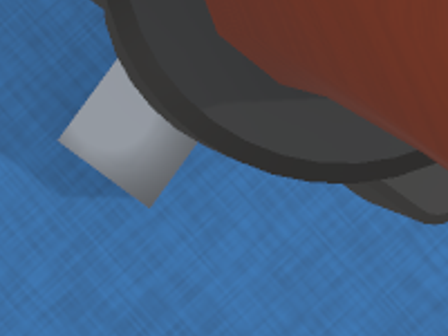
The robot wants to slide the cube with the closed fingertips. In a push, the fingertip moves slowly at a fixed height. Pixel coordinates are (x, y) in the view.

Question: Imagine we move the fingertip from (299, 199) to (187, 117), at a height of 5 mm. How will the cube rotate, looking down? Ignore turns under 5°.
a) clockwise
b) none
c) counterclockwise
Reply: c
